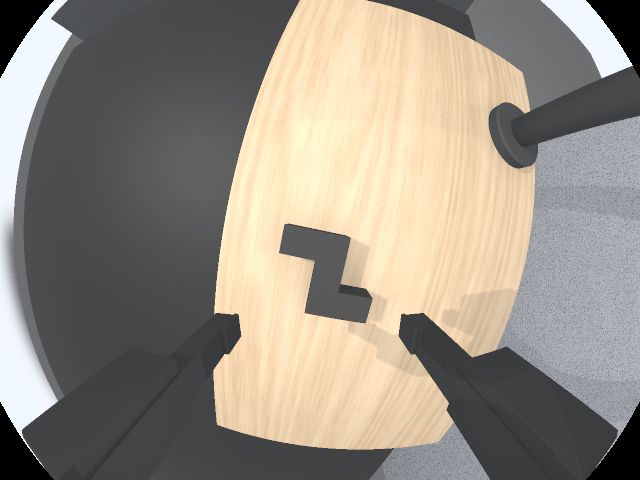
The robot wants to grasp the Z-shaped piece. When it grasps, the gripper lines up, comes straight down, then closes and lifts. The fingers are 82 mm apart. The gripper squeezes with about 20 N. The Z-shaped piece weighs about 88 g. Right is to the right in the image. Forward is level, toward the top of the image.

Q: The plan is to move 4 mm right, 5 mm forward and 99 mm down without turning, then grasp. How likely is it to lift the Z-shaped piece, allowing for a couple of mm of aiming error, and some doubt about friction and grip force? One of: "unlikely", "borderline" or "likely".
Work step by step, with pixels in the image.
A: Open fingertips: [280, 273] and [368, 273]
Their height above the table: 11 mm
Way in: clear.
The fingers overlap it by 18 mm from their tips.
Width at the pads: 26 mm
Once gripped, the pads press on it about 5° from head-on.
Weight: about 88 g
Center of mass: [326, 273], 1 mm horizontally from the middle of where it's gripped
The pads can hold that.
Answer: likely
